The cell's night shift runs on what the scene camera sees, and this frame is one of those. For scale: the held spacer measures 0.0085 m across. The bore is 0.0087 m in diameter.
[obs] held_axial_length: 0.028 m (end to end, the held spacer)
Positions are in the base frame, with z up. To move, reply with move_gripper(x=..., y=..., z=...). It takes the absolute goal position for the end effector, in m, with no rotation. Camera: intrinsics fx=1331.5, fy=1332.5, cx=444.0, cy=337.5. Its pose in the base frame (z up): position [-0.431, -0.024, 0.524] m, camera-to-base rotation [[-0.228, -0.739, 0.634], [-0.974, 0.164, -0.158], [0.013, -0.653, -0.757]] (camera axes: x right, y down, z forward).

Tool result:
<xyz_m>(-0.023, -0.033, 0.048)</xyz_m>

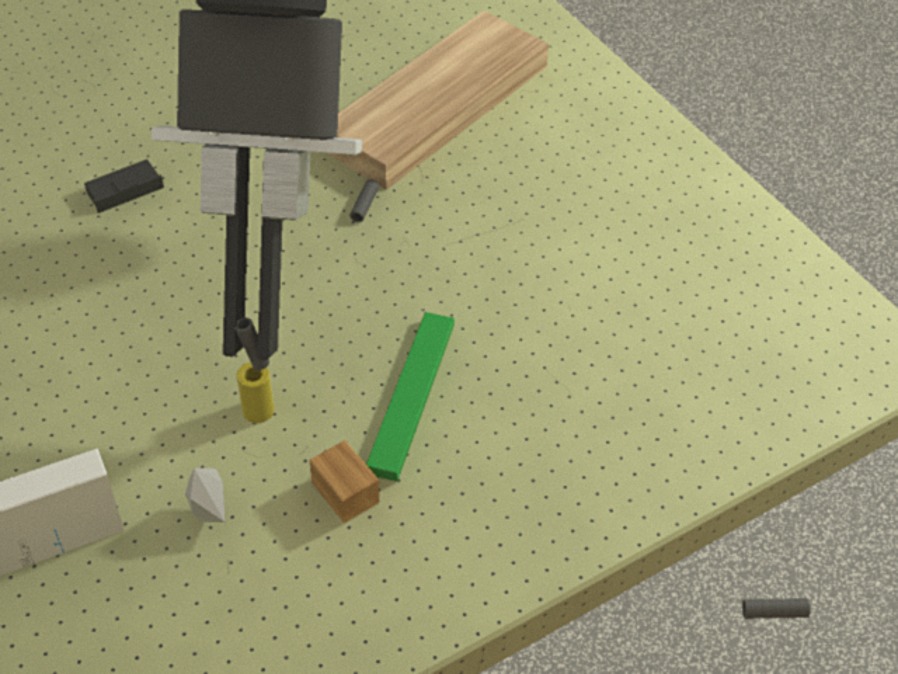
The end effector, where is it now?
(-0.023, -0.033, 0.048)
